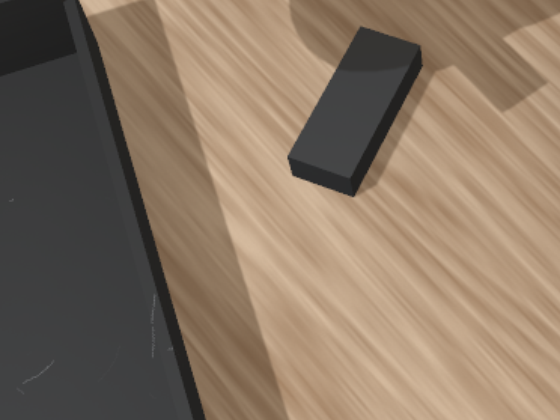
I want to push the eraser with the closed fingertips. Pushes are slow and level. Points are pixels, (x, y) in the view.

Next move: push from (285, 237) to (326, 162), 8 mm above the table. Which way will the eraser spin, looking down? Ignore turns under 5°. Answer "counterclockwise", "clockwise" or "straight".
straight
